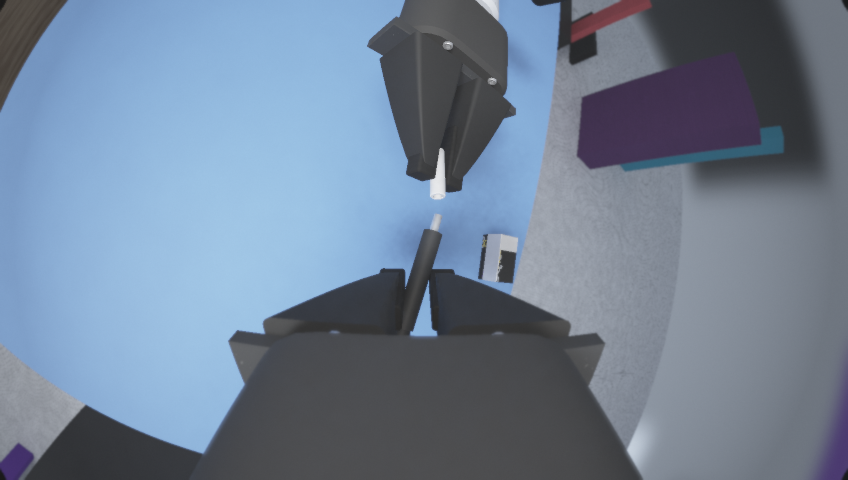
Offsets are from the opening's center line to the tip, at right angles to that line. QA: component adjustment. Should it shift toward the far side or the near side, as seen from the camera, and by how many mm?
Far side, 2.7 mm

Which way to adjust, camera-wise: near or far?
Far.

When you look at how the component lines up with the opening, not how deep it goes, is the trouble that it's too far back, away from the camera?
No

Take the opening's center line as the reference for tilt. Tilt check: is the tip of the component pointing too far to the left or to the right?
right

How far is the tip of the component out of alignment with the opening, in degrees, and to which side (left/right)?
17 degrees, right

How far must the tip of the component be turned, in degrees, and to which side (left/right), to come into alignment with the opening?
17 degrees, left

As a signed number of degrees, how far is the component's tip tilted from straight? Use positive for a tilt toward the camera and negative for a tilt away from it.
+4°
